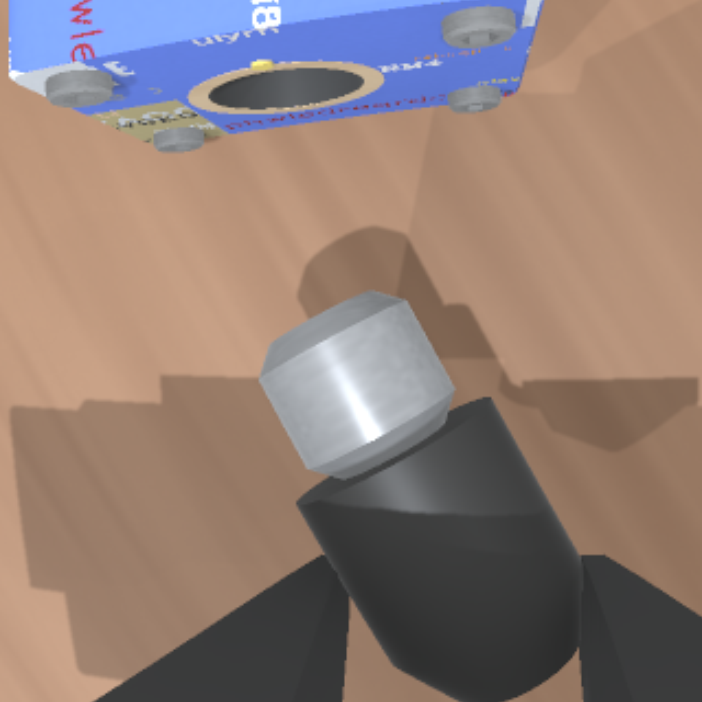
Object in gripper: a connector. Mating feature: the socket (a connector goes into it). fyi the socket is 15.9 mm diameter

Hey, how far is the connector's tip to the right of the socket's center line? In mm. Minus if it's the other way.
1
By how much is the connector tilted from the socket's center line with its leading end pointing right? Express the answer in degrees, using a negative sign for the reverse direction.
-21.1
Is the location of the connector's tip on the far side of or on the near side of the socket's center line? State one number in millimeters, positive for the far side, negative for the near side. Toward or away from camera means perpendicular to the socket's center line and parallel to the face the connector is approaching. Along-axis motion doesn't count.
-5
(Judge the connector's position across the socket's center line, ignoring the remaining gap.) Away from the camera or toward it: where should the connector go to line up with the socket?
Away from it
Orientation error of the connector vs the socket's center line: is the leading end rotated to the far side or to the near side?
Far side
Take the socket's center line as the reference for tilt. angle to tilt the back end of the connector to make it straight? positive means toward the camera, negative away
-5.9°
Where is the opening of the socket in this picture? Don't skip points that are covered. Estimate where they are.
[286, 90]
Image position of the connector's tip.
[321, 318]
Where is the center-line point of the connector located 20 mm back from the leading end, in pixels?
[424, 505]
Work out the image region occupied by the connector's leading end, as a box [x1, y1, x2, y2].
[269, 290, 372, 345]
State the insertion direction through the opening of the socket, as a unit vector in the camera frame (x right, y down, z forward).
[-0.12, -0.99, 0.04]
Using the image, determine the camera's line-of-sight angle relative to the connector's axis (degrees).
85.7
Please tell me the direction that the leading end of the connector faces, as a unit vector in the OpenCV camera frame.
[-0.48, -0.87, 0.07]
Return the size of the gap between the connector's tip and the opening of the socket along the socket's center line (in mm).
23
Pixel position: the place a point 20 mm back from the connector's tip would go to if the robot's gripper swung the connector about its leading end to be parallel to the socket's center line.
[349, 525]
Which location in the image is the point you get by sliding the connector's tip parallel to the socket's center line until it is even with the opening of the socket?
[295, 76]
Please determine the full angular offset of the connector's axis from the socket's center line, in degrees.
21.9
